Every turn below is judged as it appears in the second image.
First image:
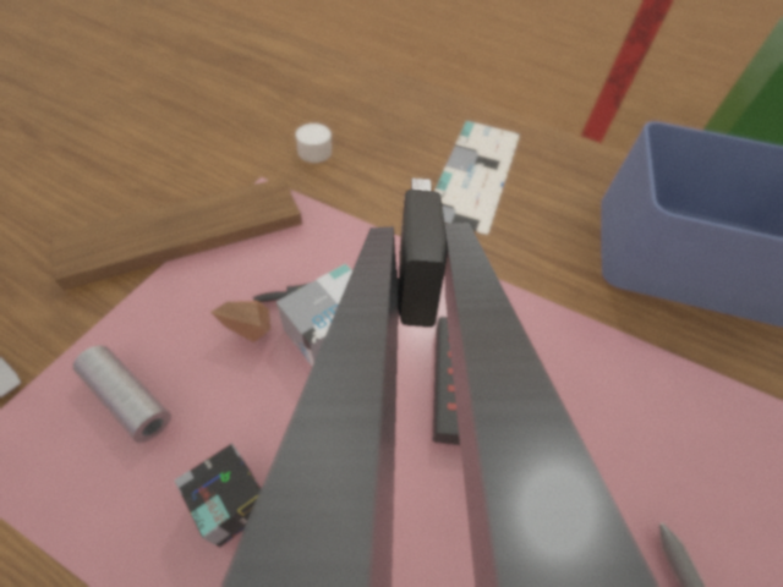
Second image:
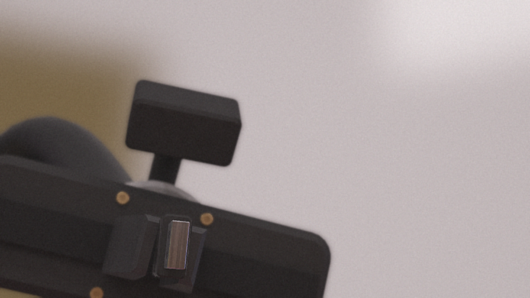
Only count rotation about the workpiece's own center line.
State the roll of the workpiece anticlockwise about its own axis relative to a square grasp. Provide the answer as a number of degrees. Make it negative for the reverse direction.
8

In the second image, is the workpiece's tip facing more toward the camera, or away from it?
Toward

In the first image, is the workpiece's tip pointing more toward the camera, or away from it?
Away
